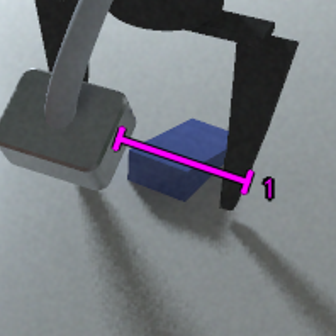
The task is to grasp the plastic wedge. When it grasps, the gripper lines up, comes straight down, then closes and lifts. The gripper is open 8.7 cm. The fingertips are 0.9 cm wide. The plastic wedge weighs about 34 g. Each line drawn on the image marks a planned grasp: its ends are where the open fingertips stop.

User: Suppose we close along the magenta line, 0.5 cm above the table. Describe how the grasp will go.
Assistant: It's held firmly, and lifts cleanly.
